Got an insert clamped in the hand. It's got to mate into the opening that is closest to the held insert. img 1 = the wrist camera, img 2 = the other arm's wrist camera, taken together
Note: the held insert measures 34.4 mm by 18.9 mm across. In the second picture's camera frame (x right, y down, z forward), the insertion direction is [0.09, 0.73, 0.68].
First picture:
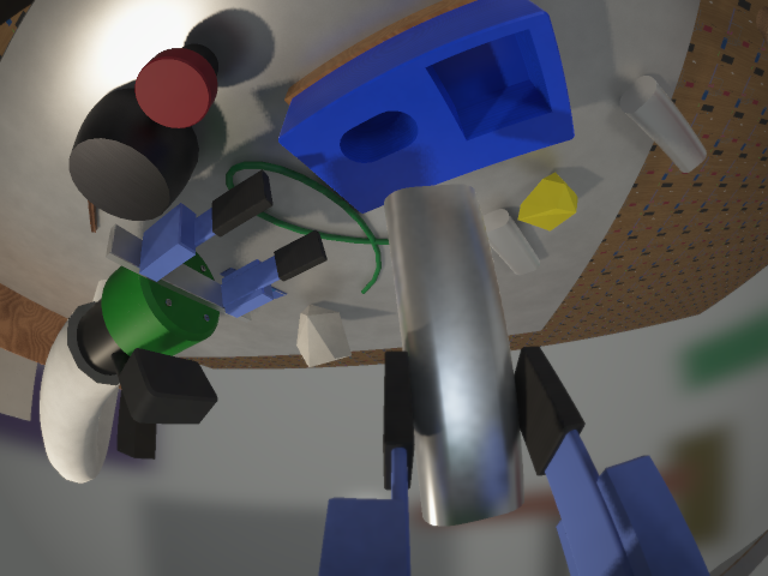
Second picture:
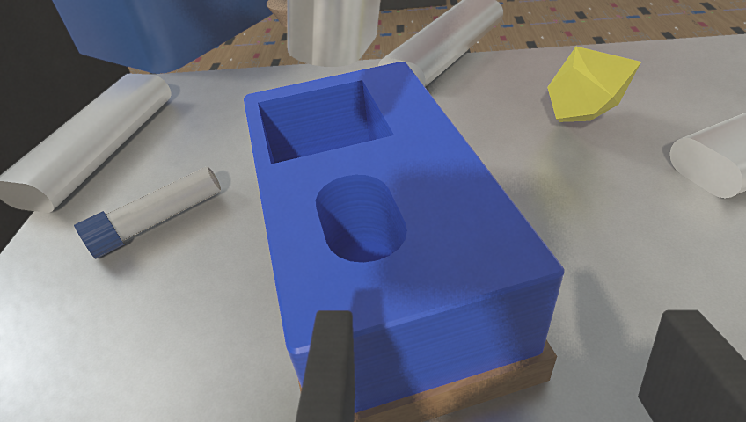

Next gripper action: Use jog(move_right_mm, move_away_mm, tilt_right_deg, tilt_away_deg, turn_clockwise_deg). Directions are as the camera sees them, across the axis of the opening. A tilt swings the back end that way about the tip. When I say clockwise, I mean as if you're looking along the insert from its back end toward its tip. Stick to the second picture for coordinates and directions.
jog(-0.1, -20.0, -11, -1, -31)
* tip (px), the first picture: [430, 199]
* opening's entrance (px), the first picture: [378, 138]
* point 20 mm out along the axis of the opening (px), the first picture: [378, 166]
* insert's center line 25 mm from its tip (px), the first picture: [443, 264]
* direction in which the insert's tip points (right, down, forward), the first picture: [-0.12, -0.96, 0.25]
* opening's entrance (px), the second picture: [359, 214]
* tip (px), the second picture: [334, 40]
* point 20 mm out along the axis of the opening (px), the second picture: [351, 161]
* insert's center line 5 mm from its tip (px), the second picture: [335, 21]
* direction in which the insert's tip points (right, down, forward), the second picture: [-0.11, 0.76, 0.64]
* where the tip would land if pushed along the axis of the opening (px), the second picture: [353, 173]
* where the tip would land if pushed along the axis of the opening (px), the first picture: [419, 125]
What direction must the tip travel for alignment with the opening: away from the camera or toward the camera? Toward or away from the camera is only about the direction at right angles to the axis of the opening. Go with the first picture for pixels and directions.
away
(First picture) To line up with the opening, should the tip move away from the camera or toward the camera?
away
